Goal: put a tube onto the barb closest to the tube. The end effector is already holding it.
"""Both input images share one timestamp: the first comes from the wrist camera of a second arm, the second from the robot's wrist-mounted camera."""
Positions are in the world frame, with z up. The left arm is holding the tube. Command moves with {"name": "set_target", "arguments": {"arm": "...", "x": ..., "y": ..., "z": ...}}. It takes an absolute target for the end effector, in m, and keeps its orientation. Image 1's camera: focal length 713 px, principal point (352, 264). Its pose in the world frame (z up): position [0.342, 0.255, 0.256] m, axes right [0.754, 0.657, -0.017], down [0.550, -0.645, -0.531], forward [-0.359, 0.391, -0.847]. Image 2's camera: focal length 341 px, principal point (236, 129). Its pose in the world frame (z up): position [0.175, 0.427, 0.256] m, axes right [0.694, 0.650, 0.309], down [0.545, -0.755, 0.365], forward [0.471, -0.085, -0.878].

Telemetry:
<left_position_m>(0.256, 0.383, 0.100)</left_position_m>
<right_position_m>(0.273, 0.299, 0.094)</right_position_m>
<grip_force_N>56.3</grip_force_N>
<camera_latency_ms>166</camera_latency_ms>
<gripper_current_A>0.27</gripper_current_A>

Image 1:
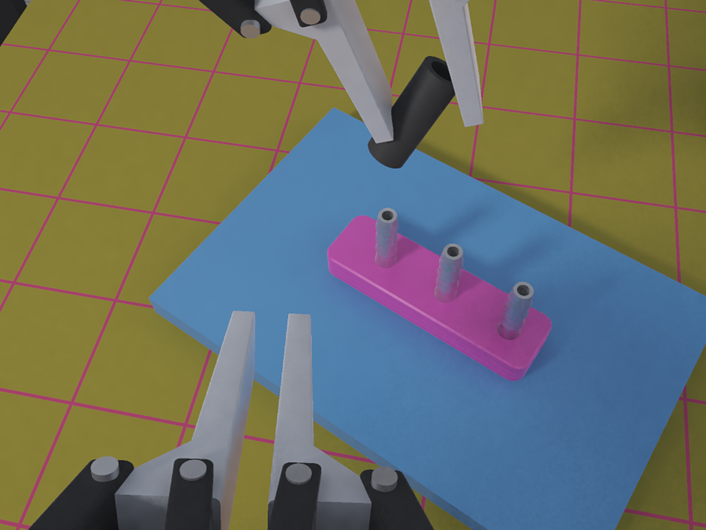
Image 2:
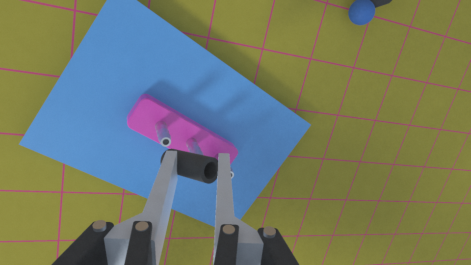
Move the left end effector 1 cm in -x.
{"name": "set_target", "arguments": {"arm": "left", "x": 0.246, "y": 0.383, "z": 0.100}}

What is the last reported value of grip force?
56.3 N
